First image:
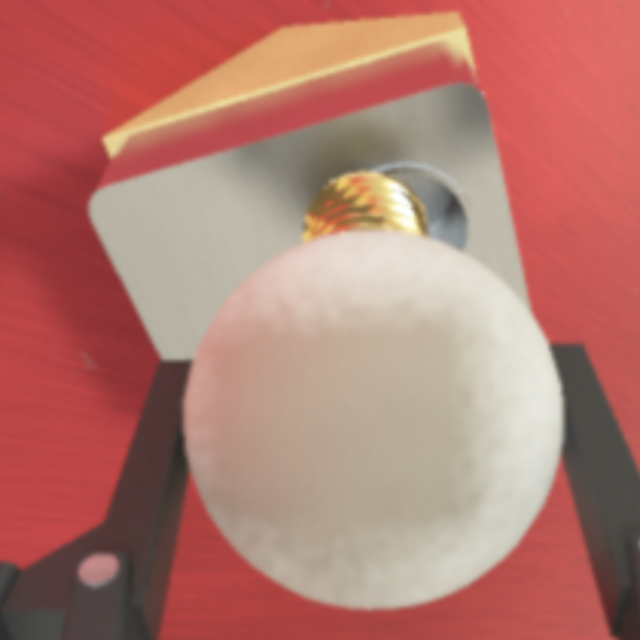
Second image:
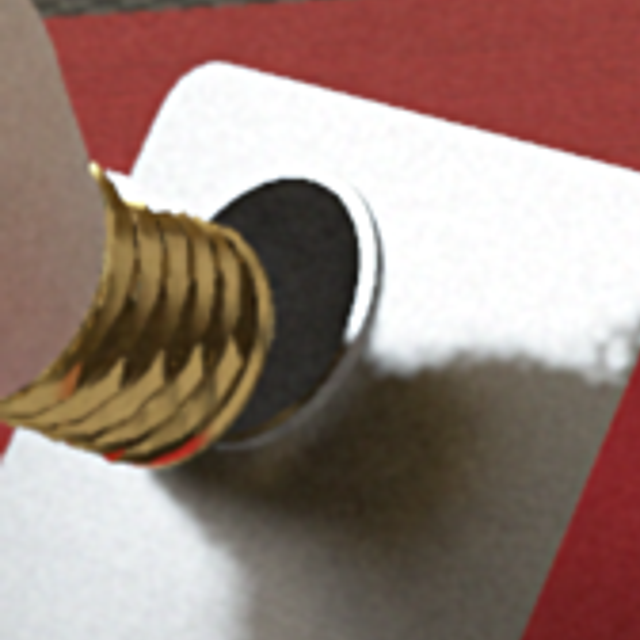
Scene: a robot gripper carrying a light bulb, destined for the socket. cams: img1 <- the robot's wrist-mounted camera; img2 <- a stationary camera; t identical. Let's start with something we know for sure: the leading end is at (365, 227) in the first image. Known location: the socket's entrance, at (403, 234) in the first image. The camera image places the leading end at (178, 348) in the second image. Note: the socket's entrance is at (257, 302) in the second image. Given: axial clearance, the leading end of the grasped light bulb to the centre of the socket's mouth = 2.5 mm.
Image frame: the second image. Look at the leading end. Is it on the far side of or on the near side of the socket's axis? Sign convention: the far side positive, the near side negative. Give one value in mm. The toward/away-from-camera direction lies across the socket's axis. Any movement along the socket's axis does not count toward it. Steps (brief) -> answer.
The second image: leading end at (178, 348), socket at (257, 302)
The first image: leading end at (365, 227), socket at (403, 234)
Let g be the gap along the axis, d the offset away from the second image's camera, and s the offset downward in the second image
s ≈ 7.4 mm
In the second image it looks 4.7 mm out along the axis: 0.74 g + 0.67 d - 0.01 s = 4.7
In the first image it looks -2.7 mm out along the axis: 0.44 g - 0.9 d + 0.02 s = -2.7
Solving: g = 2.5 mm, d = 4.4 mm
Answer: 4.4

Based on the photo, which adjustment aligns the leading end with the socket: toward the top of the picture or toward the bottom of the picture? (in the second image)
up

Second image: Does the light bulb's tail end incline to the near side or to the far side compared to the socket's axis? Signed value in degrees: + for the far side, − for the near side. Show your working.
If it were straight, the light bulb would be seen about 48° from end-on
It's seen about 45° from end-on
Its tail end leans 48 - 45 = 3° to the near side, so its leading end points to the far side
Answer: -3
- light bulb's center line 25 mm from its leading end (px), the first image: (368, 294)
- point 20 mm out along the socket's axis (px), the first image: (411, 280)
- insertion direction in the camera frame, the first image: [-0.04, -0.59, 0.81]
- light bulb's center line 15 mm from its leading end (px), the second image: (77, 305)
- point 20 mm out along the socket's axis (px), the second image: (118, 233)
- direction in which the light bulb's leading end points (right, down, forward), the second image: [0.47, 0.38, 0.80]
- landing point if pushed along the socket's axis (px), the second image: (195, 356)
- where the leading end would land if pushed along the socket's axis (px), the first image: (364, 221)

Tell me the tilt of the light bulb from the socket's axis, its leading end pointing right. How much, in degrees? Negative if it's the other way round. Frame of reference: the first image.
1
